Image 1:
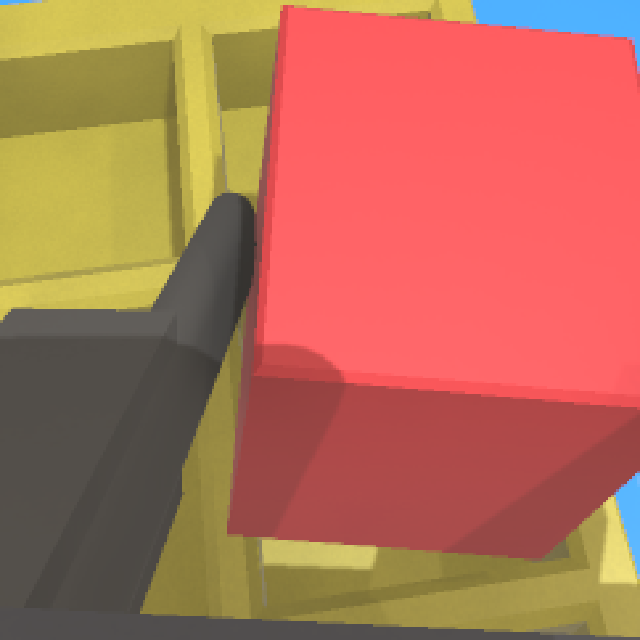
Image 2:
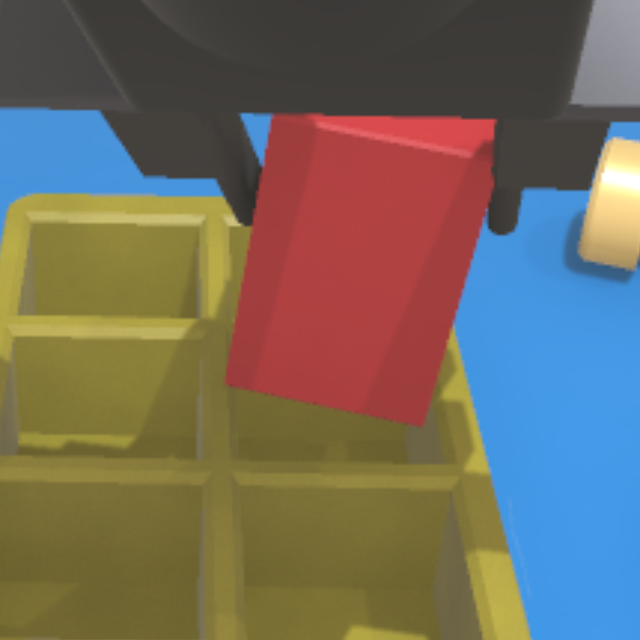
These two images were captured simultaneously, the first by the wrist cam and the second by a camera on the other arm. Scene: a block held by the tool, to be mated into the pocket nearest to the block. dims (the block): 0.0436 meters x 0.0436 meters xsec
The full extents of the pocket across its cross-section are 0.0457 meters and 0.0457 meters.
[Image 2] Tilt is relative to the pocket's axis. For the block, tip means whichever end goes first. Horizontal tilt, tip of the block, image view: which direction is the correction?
Right
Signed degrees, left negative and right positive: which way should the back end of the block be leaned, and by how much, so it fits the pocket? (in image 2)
-5.5°
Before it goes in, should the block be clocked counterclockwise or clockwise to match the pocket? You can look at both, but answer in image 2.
counterclockwise
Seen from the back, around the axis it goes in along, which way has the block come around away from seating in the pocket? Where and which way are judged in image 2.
Clockwise
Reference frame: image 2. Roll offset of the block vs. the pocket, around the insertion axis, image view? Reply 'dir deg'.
cw 10.6
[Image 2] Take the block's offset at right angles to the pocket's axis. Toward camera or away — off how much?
1 mm away from the camera.
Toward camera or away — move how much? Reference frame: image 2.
1 mm toward the camera.
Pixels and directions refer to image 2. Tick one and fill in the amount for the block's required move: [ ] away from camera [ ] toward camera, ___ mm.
Toward camera, 1 mm
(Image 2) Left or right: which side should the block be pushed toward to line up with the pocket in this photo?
right
